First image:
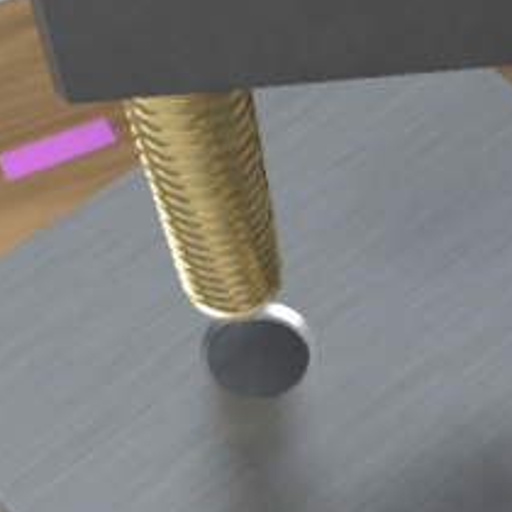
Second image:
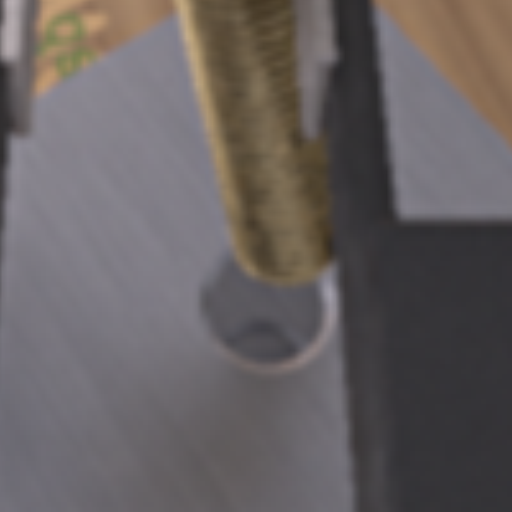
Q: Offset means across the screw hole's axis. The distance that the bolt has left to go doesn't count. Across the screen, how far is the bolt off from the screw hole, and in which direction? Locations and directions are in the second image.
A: 2.3 mm to the right

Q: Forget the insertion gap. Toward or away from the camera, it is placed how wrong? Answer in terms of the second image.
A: Too far away from the camera

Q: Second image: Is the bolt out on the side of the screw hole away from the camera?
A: Yes

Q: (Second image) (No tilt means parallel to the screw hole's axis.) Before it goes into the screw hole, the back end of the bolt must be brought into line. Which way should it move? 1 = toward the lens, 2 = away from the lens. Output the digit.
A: 1

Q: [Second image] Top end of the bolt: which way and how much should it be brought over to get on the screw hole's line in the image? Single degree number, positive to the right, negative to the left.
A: 6.4°

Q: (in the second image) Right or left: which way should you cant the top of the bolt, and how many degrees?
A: Right, 6.4 degrees

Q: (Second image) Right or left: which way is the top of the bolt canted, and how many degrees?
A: Left, 6.4 degrees
